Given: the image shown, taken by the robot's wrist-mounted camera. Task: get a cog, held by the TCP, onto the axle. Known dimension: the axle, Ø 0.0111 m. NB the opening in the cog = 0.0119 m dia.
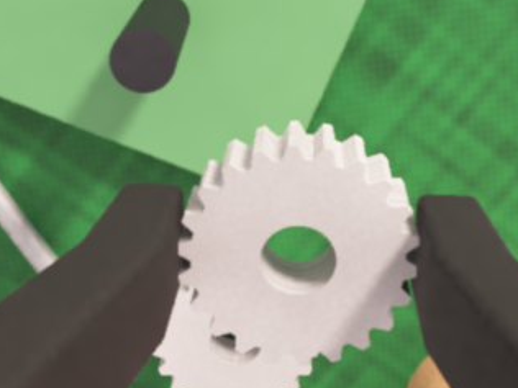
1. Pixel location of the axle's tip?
(142, 61)
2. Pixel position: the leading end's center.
(299, 229)
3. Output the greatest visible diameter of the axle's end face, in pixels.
68 px
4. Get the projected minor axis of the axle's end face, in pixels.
64 px
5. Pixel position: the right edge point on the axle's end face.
(176, 64)
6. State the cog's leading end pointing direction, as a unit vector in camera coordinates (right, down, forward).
[0.00, -0.34, 0.94]
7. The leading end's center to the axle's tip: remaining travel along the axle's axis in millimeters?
Can't tell exactly when looking along the axis: probably 0 to 13 mm. A side view would help.
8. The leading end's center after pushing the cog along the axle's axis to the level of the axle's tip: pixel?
(296, 207)
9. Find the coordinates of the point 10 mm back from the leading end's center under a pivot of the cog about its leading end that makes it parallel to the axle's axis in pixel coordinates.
(302, 254)
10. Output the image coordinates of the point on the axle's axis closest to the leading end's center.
(135, 75)
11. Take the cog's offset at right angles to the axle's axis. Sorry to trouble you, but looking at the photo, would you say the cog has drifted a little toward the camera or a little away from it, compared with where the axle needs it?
away
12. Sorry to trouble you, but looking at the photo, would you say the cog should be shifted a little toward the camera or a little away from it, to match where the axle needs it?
toward
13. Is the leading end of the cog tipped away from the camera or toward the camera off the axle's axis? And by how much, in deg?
Toward, 2°
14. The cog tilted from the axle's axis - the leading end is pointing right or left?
Right
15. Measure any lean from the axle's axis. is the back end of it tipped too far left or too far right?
left
